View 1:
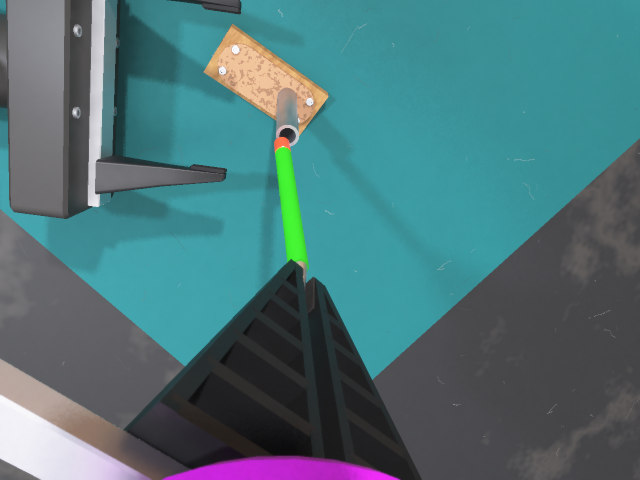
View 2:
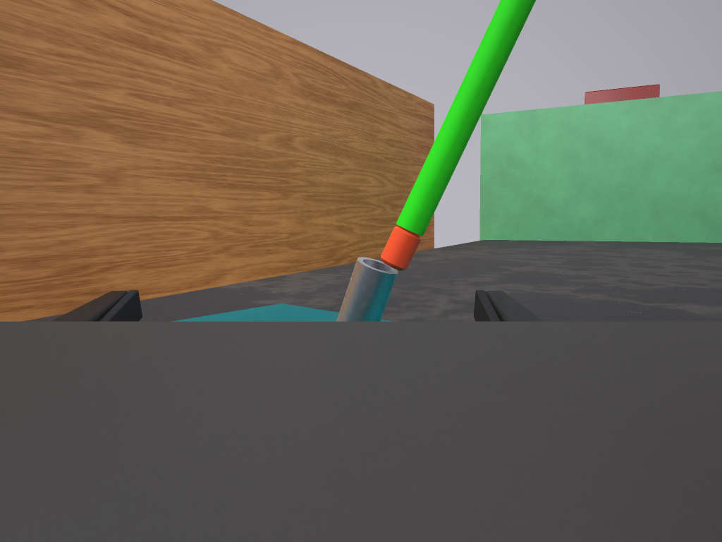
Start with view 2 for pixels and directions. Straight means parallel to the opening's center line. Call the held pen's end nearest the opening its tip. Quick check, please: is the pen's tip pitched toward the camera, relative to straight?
Yes

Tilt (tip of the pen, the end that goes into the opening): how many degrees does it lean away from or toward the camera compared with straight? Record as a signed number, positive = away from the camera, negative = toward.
-6°

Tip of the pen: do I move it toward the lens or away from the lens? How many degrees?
Away from the lens, 6°

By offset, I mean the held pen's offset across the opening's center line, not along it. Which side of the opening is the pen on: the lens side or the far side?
the lens side

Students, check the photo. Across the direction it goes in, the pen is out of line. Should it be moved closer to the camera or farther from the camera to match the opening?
Farther

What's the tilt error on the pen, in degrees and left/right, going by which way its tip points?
6° left

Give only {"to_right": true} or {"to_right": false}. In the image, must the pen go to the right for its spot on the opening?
{"to_right": false}
